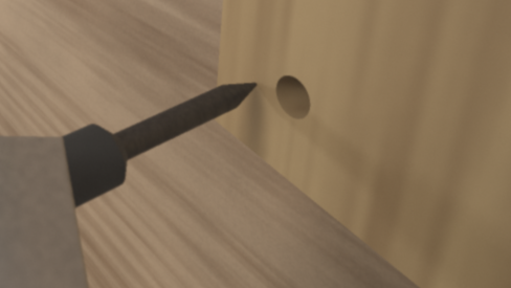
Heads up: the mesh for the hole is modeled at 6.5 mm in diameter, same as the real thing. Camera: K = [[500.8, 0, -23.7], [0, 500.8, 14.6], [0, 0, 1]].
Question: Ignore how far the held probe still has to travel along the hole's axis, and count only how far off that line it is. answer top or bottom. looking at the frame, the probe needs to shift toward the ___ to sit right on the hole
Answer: bottom
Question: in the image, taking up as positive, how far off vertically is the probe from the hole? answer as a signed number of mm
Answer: +3.0 mm
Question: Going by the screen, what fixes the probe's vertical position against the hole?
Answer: Bring it lower
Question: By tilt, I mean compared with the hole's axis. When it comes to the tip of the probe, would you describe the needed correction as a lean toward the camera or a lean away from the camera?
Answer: Toward
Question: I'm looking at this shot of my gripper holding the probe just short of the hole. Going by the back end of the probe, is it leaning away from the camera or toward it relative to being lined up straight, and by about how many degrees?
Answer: Toward the camera, 11°
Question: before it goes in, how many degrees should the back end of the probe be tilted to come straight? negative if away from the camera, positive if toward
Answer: -11°
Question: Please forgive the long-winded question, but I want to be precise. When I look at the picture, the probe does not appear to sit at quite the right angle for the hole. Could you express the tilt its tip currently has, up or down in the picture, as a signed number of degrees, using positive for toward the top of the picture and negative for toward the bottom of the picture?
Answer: +11°
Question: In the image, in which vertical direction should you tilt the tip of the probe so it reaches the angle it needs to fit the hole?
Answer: Down
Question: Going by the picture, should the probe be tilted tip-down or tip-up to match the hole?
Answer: tip-down
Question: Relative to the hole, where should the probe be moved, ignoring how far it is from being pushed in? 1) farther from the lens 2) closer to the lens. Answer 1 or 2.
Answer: 2
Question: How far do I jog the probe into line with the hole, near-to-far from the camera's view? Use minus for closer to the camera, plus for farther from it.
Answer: -6.9 mm
